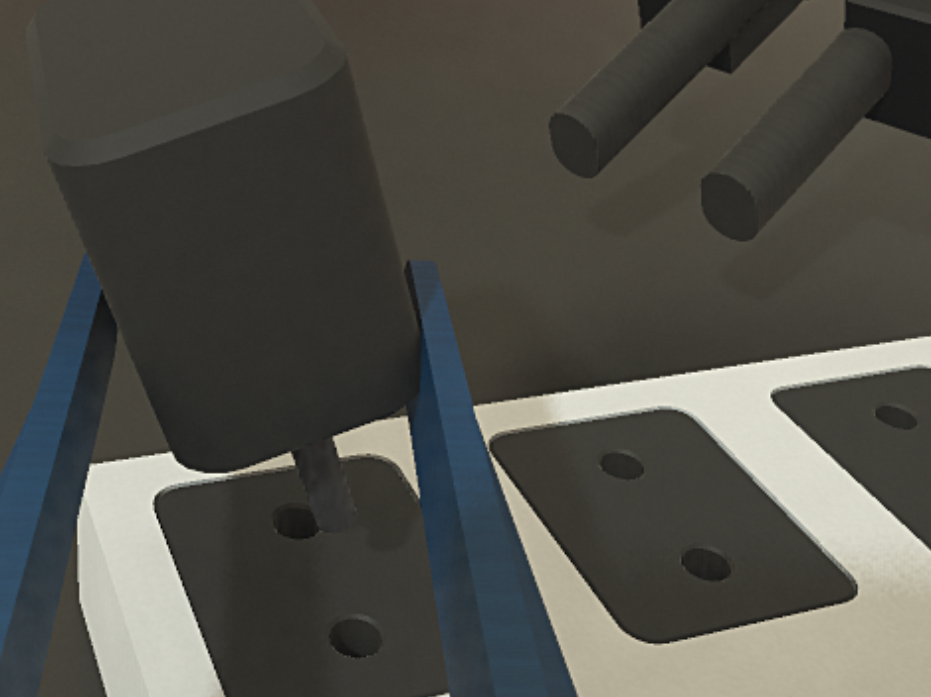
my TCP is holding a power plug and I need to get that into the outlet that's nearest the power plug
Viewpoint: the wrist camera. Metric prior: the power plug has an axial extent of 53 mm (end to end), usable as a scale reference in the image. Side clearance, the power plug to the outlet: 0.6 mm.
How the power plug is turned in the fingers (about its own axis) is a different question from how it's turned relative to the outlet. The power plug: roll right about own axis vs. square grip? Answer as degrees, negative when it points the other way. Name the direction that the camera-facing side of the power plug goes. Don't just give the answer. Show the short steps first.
Across its tip, its midline runs from (298, 472) to (334, 459)
Square in the fingers, that would run from (298, 469) to (335, 462)
So it's rolled about 13° right
Answer: 13
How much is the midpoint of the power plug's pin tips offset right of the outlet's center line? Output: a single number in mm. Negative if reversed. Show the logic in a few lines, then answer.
Tip at (316, 465), outlet at (325, 575)
Gap along the axis ≈ 11.7 mm
Pushed straight in, it lands at (308, 546)
Its miss has a component of 19.3 px left
Scale that way ≈ 8.85 px/mm
Offset = 19.3 / 8.85 = 2.2 mm
Answer: -2.2
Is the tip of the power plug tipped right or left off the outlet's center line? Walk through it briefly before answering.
Tip at (316, 465)
50 mm back along its center line: (175, 53)
If it were straight, that would be at (360, 25)
The difference has a component of 179.1 px left
At about 11.25 px/mm, that's 179.1 / 11.25 = 15.9 mm
Its upper end leans asin(15.9 / 50) = 19° that way, so its tip points right
Answer: right
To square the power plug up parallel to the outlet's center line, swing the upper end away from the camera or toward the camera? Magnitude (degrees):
5° away
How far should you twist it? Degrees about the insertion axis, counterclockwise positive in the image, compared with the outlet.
+6
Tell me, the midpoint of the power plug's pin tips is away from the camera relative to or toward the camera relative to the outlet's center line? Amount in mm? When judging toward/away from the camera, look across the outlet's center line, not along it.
4.5 mm away
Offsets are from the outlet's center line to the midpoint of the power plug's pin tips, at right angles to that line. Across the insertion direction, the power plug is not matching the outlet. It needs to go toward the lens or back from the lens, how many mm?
Toward the lens, 4.5 mm.
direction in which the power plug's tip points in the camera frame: [0.25, 0.78, 0.57]
